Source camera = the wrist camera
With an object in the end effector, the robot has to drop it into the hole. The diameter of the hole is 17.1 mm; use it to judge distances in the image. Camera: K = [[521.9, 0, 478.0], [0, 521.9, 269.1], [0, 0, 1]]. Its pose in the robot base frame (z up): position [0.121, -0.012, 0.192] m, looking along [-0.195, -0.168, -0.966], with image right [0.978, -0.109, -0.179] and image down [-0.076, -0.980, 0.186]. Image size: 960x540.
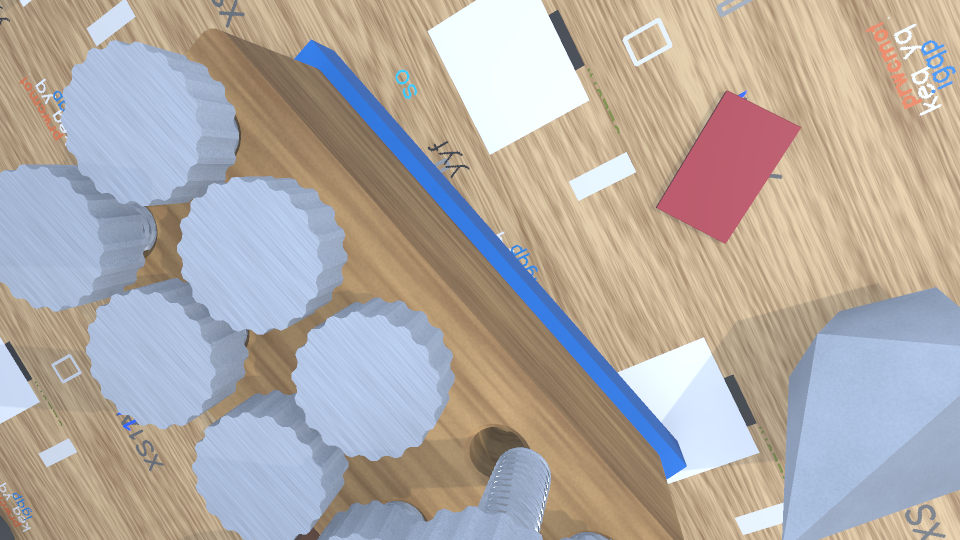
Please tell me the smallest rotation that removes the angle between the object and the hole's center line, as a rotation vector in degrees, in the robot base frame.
[1, 5, 0]

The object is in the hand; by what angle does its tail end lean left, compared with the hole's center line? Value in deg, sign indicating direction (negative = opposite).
5

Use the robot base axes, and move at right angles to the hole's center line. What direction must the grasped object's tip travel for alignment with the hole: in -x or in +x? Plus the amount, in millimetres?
8.7 mm -x

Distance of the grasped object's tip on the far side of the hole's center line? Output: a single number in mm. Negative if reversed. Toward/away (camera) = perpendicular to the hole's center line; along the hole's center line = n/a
-1.7

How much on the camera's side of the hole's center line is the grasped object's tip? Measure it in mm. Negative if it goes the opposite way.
1.7
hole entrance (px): (496,456)
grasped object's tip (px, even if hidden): (523,472)
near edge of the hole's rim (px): (501,431)
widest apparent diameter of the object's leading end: 53 px
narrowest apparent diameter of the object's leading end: 45 px
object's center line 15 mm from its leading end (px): (513,504)
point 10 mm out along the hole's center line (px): (491,476)
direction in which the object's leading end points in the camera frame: [0.26, -0.17, 0.95]
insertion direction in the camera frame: [0.18, -0.19, 0.97]
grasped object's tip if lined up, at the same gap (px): (492,469)
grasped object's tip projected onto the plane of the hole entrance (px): (525,459)
